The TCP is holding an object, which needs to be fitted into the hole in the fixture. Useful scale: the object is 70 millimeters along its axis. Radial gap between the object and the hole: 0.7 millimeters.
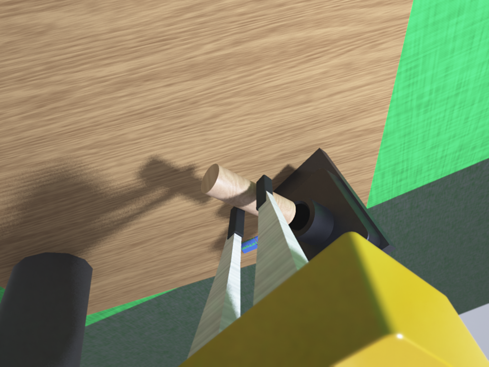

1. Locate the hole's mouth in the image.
(296, 215)
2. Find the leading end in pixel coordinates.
(285, 213)
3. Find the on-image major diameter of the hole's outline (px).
27 px
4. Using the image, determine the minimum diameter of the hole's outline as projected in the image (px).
21 px
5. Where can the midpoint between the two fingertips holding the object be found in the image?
(250, 195)
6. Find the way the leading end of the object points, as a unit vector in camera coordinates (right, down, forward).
[0.77, 0.38, 0.51]
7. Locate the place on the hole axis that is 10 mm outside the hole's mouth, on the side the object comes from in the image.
(288, 212)
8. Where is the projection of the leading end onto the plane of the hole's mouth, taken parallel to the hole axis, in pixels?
(298, 219)
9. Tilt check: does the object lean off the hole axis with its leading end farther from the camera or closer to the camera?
Closer
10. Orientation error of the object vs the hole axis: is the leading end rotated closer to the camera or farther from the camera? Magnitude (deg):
Closer, 5 degrees
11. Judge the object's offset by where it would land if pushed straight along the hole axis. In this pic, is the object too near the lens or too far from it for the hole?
Too near
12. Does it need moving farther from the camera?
Yes.
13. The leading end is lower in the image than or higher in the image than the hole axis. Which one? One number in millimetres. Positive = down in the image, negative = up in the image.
2
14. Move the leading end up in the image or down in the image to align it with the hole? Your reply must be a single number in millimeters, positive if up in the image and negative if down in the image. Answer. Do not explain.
2
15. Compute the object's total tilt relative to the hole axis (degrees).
5 degrees
